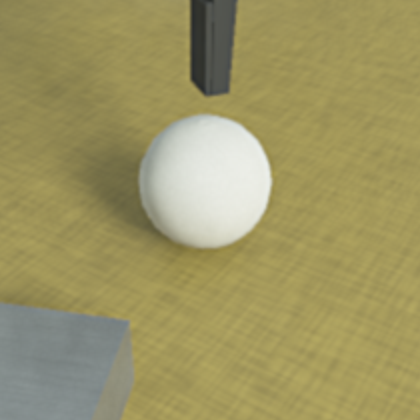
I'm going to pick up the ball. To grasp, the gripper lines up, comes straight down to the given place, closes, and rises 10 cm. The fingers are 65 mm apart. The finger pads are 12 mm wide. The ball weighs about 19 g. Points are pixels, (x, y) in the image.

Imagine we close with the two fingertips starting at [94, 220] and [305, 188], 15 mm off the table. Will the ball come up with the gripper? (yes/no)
yes
